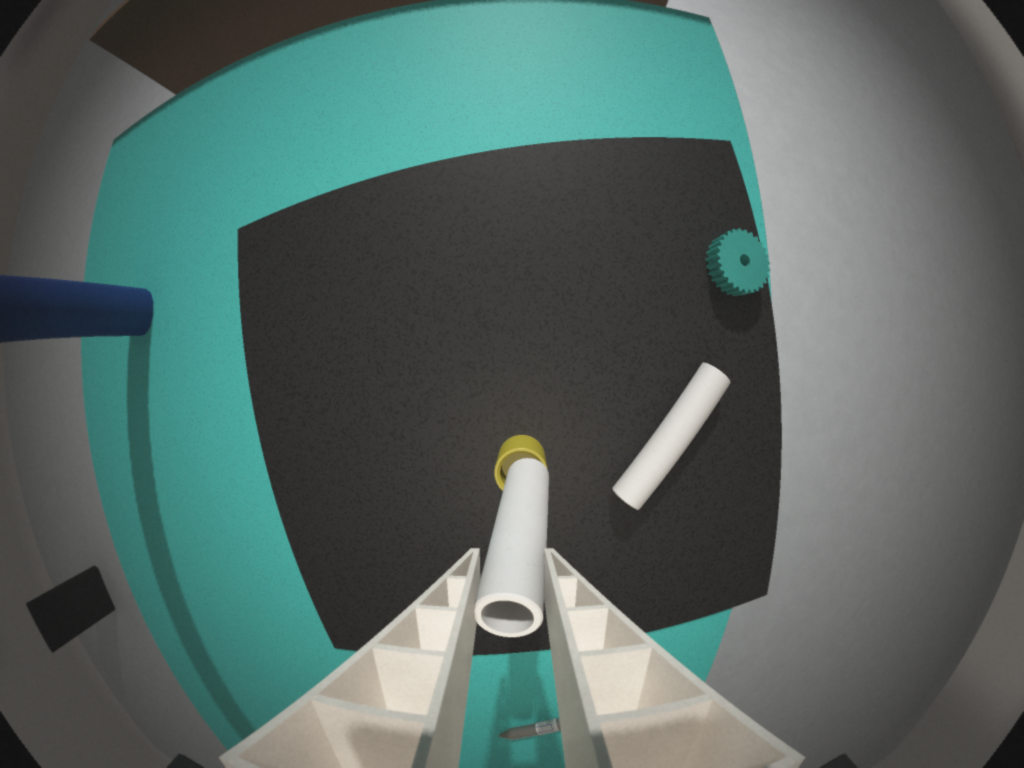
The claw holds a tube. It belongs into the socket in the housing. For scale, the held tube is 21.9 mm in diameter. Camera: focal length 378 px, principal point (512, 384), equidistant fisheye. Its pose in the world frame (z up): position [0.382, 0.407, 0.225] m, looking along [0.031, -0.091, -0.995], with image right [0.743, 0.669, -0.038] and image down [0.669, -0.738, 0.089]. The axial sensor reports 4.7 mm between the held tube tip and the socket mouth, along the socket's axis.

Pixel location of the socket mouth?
(521, 473)
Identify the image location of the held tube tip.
(528, 476)
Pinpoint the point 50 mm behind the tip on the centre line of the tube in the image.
(520, 533)
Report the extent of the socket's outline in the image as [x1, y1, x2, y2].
[499, 453, 542, 493]
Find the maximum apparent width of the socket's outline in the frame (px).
42 px
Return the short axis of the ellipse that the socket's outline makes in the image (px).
39 px
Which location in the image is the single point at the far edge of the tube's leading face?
(527, 494)
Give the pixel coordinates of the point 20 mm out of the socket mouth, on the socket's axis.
(520, 486)
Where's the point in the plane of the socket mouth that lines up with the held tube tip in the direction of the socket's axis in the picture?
(528, 474)
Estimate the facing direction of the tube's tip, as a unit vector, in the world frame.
[-0.05, 0.16, -0.99]
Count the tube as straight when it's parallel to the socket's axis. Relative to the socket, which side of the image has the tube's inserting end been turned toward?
Right
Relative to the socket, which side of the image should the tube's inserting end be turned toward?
Left
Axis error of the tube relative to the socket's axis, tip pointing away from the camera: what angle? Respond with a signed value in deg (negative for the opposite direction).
-9
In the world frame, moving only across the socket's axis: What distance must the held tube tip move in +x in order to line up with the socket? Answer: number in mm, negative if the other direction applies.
-3
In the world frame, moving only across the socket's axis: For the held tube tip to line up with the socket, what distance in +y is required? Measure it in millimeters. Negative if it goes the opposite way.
-2
